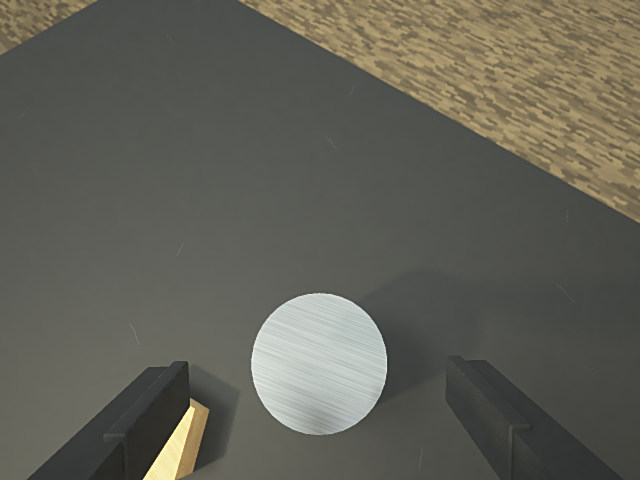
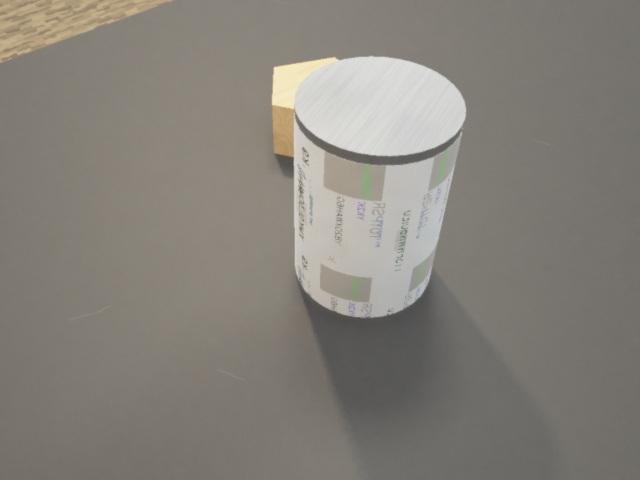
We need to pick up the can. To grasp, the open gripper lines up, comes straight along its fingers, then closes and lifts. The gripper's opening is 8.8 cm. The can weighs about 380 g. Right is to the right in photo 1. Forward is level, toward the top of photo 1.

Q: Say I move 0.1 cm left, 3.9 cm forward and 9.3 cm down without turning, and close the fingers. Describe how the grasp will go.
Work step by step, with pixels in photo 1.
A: Open fingertips: [246, 328] and [388, 325]
Their height above the table: 9.1 cm
Way in: clear.
The fingers overlap it by 2.6 cm from their tips.
Width at the pads: 7.3 cm
Once gripped, the pads press on it about 5° from head-on.
Weight: about 380 g
Center of mass: [319, 369]
The pads can hold that.
Answer: It's held firmly, and lifts cleanly.

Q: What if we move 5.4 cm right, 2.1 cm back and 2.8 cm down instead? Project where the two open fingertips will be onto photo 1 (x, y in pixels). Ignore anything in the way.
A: [344, 446] and [570, 441]

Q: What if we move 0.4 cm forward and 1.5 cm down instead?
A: [204, 376] and [432, 371]
